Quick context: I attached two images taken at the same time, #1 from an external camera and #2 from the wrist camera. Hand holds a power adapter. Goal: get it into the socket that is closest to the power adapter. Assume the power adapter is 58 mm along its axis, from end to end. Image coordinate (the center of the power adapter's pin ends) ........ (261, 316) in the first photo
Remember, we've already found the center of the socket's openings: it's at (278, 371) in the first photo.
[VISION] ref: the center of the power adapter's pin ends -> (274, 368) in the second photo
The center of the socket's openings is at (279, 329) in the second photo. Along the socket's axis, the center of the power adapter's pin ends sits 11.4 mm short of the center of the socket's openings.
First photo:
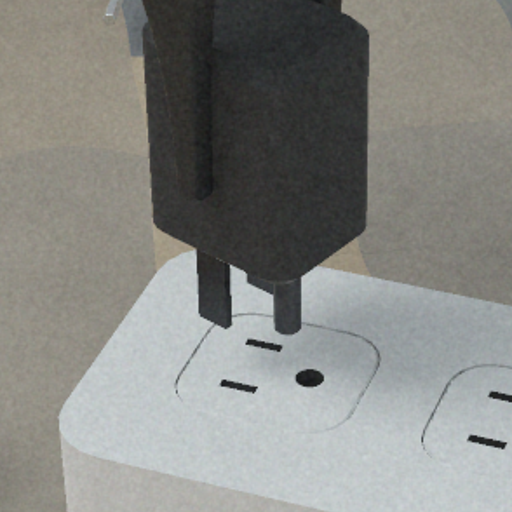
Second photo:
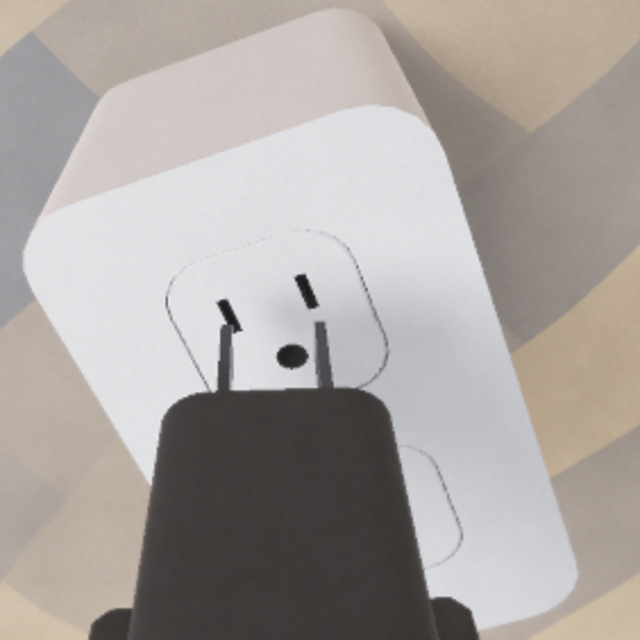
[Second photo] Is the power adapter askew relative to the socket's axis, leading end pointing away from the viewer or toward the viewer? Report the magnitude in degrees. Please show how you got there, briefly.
Leading end at (274, 368)
30 mm back along its center line: (280, 581)
If it were straight, that would be at (280, 581)
The difference has a component of 0.0 px toward the viewer
At about 6.6 px/mm, that's 0.0 / 6.6 = 0.0 mm
Its rear end leans asin(0.0 / 30) = 0° that way
Answer: 0°

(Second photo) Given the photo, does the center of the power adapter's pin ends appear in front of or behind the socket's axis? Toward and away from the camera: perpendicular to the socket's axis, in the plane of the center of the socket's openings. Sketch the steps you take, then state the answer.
The second photo: leading end at (274, 368), socket at (279, 329)
The first photo: leading end at (261, 316), socket at (278, 371)
Let g be the gap along the axis, d the offset away from the second photo's camera, and s the offset to the right in the second photo
s ≈ -0.9 mm
In the second photo it looks 5.2 mm out along the axis: 0.65 g + 0.76 d = 5.2
In the first photo it looks 9.6 mm out along the axis: 0.79 g - 0.39 d + 0.47 s = 9.6
Solving: g = 11.3 mm, d = -2.8 mm
Answer: In front

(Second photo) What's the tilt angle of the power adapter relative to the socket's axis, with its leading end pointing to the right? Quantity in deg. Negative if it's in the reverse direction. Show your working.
Leading end at (274, 368)
30 mm back along its center line: (280, 581)
If it were straight, that would be at (280, 581)
The difference has a component of 0.0 px to the right
At about 9.75 px/mm, that's 0.0 / 9.75 = 0.0 mm
Its rear end leans asin(0.0 / 30) = 0° that way
Answer: 0

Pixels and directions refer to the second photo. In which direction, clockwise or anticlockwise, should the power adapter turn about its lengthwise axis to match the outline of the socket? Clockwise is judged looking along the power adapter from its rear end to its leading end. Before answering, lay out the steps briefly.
Across its leading end, its midline runs from (224, 370) to (324, 366)
Matched to the socket, that would run from (227, 382) to (322, 353)
So it's rolled about 19° clockwise
Answer: Anticlockwise
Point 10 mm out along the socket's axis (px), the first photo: (277, 326)
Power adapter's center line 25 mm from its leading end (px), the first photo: (259, 196)
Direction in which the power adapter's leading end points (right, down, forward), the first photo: [0.00, 0.76, 0.65]
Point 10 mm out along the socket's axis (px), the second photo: (281, 376)
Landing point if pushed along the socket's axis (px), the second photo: (272, 314)
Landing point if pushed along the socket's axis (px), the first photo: (262, 368)

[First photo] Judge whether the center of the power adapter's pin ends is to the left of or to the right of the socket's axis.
Left
